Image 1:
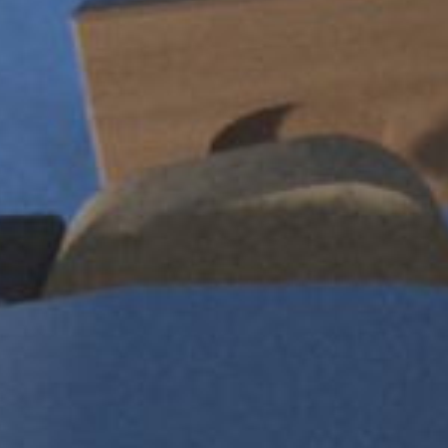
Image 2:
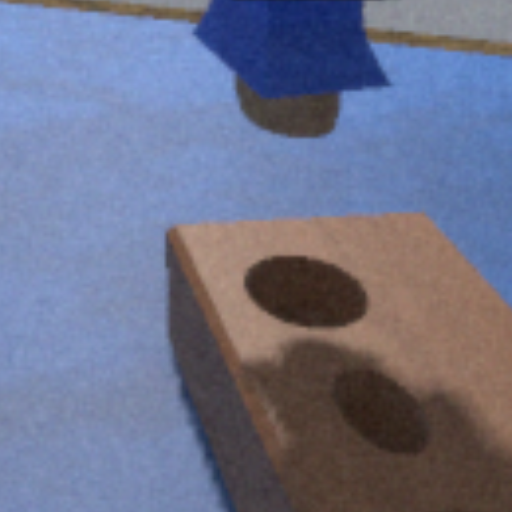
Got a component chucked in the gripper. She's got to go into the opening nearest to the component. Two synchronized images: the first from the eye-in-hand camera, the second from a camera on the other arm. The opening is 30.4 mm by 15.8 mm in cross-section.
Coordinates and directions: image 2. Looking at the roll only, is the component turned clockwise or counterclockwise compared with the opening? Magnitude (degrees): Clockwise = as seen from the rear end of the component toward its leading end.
Counterclockwise, 5°
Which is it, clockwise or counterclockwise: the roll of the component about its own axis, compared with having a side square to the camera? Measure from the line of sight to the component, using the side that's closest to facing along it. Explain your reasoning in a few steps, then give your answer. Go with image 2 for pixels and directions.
Across its leading end, its midline runs from (247, 118) to (326, 110)
Square to the camera, that would run from (245, 115) to (328, 113)
So it's rolled about 16° counterclockwise
Final answer: Counterclockwise
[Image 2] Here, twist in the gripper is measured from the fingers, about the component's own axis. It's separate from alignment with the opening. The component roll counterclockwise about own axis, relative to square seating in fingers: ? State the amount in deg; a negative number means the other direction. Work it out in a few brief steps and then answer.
Across its leading end, its midline runs from (247, 118) to (326, 110)
Square in the fingers, that would run from (245, 116) to (328, 112)
So it's rolled about 11° counterclockwise
Final answer: 11
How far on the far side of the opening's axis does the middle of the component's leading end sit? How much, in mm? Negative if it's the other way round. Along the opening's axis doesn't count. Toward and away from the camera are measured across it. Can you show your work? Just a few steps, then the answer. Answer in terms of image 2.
Image 2: leading end at (287, 114), opening at (305, 290)
Image 1: leading end at (256, 217), opening at (299, 148)
Let g be the gap along the axis, d the offset away from image 2's camera, and s the offset to the right in image 2
s ≈ -2.6 mm
In image 2 it looks 23.4 mm out along the axis: 0.94 g + 0.33 d = 23.4
In image 1 it looks -7.3 mm across the axis (right is positive): -0.97 d + 0.23 s = -7.3
Solving: g = 22.5 mm, d = 6.9 mm
Final answer: 6.9
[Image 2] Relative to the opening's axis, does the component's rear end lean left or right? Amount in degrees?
Left, 1°
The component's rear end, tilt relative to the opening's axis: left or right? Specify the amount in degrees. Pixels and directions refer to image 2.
Left, 1°
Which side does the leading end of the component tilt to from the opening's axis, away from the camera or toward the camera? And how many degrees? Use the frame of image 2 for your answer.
Away, 2°
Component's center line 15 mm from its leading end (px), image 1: (260, 271)
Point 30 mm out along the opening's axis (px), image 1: (311, 227)
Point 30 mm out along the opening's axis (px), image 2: (307, 69)
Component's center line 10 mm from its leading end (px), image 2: (285, 40)
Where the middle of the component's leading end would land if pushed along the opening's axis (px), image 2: (286, 273)
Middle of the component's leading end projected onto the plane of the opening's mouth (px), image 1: (256, 160)
